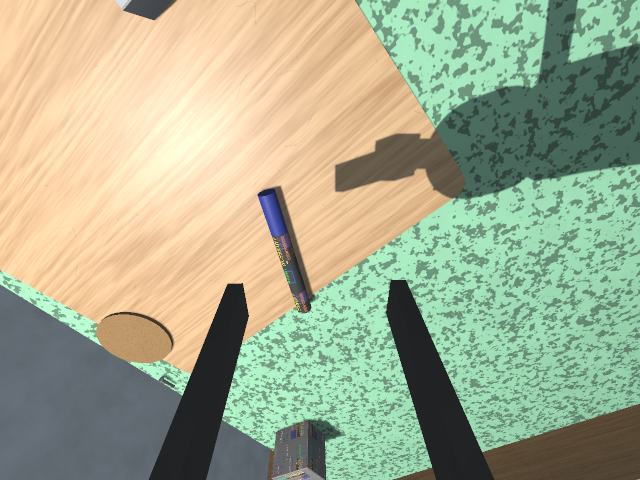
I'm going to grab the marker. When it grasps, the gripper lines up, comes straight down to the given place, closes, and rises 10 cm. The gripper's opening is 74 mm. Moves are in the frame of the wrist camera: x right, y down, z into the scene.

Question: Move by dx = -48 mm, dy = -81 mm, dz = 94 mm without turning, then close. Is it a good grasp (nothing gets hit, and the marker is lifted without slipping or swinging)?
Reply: No.
